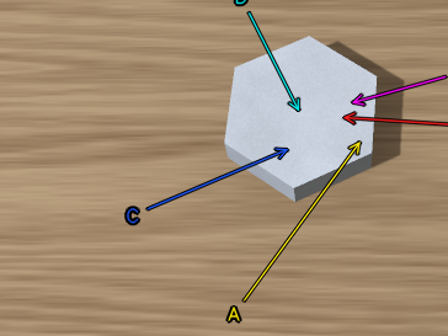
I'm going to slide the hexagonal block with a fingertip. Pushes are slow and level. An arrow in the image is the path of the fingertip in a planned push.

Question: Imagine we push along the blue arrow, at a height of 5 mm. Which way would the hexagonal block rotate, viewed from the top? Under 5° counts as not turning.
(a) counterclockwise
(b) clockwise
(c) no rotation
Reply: a
